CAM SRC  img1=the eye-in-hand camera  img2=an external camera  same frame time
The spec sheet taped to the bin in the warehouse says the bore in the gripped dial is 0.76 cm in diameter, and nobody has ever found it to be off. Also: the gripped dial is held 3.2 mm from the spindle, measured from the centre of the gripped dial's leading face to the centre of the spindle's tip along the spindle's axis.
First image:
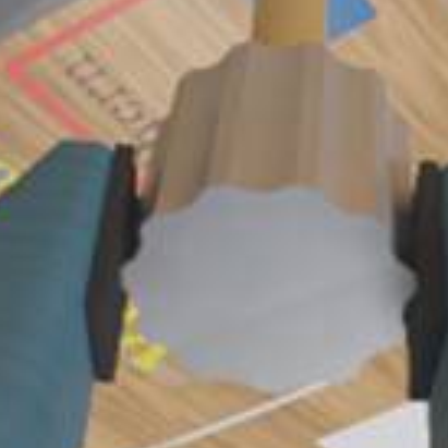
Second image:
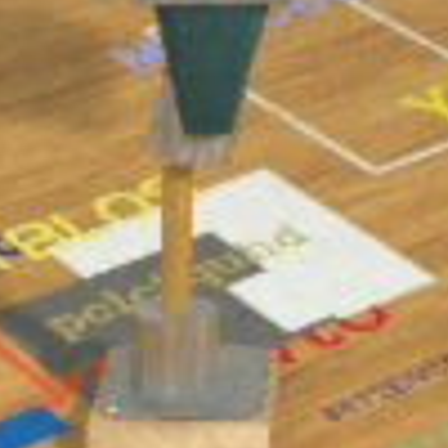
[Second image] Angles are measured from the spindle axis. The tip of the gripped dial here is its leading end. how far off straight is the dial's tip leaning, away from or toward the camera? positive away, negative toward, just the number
-2°
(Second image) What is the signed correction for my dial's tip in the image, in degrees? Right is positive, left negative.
10°
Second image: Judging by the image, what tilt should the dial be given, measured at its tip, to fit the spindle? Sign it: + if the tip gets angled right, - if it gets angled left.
10°
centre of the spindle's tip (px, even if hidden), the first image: (282, 137)
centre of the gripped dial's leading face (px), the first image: (283, 144)
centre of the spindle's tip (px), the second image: (177, 167)
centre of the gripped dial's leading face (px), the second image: (188, 154)
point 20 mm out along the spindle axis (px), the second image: (178, 85)
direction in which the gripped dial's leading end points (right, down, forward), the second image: [-0.20, 0.97, 0.10]
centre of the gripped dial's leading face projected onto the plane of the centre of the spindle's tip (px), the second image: (187, 167)
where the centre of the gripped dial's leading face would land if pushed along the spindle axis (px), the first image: (285, 117)
